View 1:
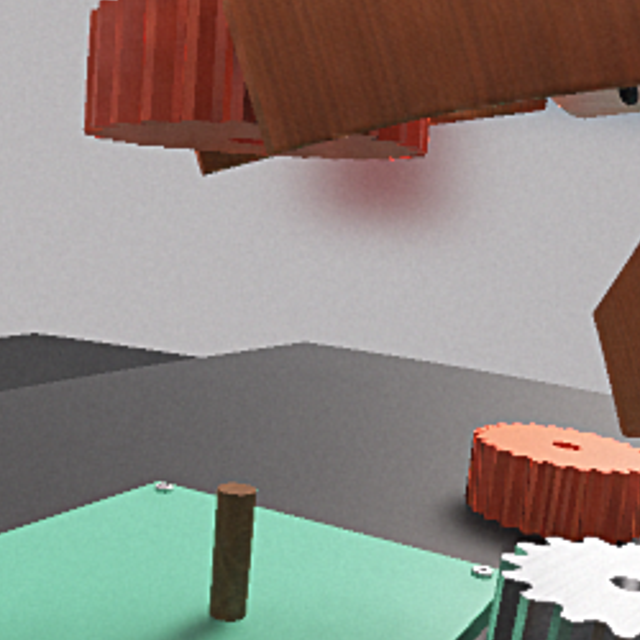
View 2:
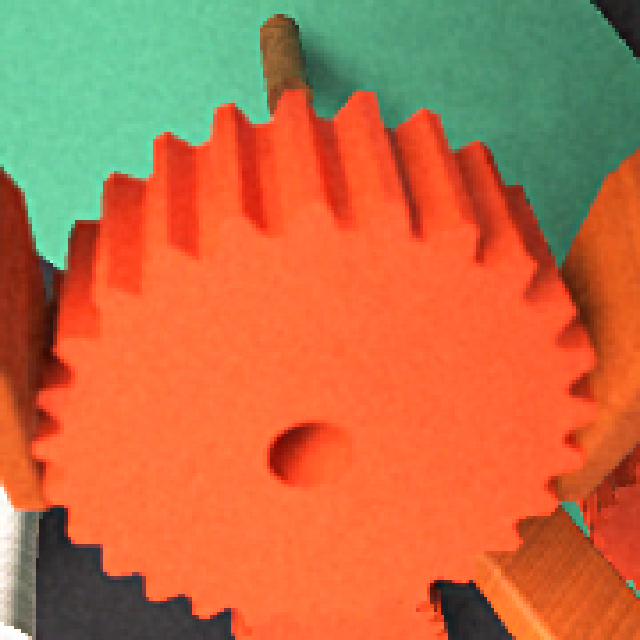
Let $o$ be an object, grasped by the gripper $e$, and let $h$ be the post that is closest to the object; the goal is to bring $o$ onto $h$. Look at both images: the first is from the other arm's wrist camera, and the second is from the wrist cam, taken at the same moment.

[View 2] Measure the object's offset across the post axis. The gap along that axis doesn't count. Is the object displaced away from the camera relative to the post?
No
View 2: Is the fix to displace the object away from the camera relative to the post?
Yes
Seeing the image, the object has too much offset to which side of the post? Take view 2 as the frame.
The left
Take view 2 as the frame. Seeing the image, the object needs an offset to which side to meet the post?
The right
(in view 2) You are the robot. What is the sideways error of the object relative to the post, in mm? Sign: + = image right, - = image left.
-3.4 mm
